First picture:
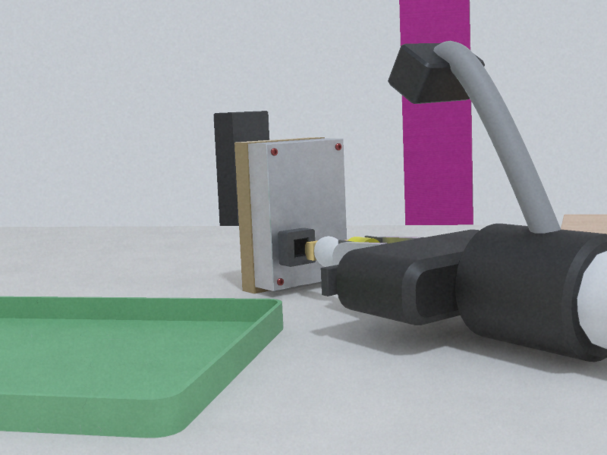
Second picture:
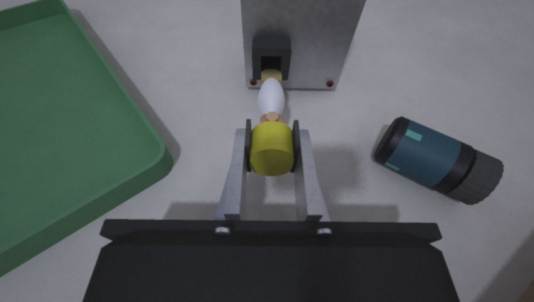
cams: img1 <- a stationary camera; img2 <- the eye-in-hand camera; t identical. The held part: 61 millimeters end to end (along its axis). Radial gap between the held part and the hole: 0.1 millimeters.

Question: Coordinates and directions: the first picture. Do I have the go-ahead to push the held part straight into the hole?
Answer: Yes. It's lined up and straight, so slide it straight in.
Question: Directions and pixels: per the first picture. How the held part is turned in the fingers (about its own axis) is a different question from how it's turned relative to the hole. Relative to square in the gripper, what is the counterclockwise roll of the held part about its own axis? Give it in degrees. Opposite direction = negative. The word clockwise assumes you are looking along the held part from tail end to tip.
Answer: 0.0
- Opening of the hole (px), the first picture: (301,247)
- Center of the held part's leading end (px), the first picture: (308,248)
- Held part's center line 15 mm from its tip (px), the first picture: (322,251)
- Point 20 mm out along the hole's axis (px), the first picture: (320,250)
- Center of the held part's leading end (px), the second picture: (271,72)
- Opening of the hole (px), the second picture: (271,65)
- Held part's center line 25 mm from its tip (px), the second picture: (271,104)
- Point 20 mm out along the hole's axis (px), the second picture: (271,88)
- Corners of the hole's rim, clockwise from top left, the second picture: (261,56), (281,57), (279,73), (261,72)
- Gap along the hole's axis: 7.0 mm
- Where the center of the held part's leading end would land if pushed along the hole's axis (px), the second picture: (271,65)
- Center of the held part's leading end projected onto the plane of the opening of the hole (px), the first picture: (301,247)
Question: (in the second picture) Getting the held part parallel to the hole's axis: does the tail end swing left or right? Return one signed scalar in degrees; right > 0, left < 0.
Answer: 0.0
